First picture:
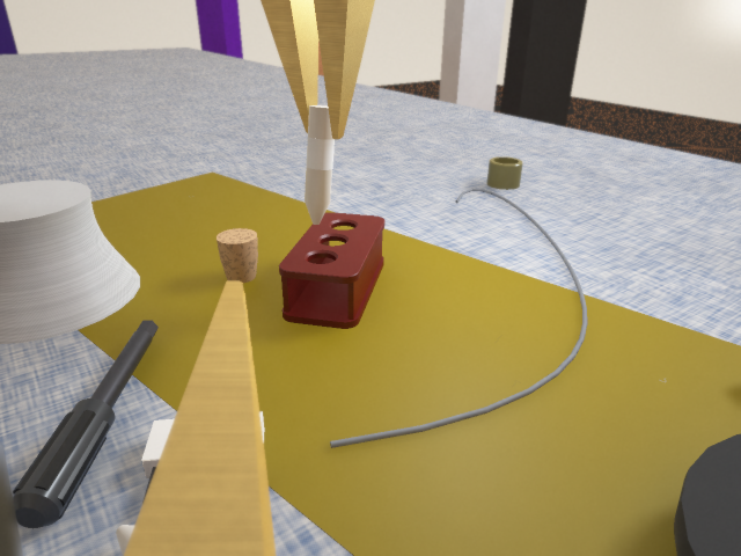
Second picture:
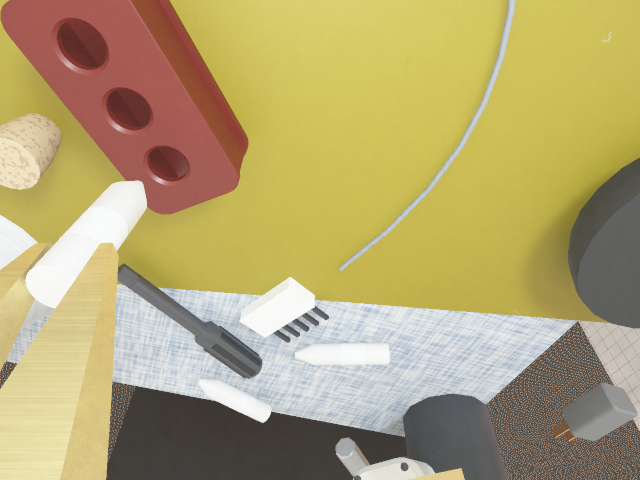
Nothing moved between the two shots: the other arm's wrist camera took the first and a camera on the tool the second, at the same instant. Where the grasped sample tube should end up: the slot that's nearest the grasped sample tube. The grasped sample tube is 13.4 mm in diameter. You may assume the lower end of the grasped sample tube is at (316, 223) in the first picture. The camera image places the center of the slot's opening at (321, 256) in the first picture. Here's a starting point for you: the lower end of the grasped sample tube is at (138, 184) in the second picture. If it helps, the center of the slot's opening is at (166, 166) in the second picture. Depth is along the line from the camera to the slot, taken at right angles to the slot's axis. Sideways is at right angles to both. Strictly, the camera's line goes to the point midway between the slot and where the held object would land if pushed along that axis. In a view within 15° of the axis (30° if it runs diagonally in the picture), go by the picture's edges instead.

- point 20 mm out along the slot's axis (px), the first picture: (320, 221)
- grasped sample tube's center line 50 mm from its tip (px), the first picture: (321, 126)
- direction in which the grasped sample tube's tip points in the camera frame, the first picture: [-0.09, 0.93, 0.35]
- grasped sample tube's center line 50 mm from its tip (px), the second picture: (72, 265)
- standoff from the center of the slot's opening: 16.9 mm
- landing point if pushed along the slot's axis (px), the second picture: (152, 160)
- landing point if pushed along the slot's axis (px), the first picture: (317, 253)
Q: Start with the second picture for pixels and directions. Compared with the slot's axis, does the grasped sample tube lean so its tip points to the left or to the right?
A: right
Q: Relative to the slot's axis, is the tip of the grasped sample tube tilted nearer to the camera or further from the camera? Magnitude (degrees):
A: further, 7°
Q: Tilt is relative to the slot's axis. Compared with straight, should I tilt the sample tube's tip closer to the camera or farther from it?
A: Closer to the camera.
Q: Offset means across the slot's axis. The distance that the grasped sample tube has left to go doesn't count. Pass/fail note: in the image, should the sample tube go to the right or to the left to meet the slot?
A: To the right
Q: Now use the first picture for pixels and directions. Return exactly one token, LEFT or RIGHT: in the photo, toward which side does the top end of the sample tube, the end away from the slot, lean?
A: RIGHT
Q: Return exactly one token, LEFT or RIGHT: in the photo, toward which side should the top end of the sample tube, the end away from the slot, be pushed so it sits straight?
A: LEFT
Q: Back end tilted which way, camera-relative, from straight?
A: Away from the camera.
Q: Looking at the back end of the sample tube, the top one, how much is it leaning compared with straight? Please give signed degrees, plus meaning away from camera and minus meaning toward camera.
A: +6°
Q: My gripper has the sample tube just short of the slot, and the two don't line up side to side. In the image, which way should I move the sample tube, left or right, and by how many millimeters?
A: Right, 2.2 mm
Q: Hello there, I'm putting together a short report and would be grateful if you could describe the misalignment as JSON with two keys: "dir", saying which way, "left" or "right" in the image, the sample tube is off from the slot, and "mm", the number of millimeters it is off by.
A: {"dir": "left", "mm": 2.2}
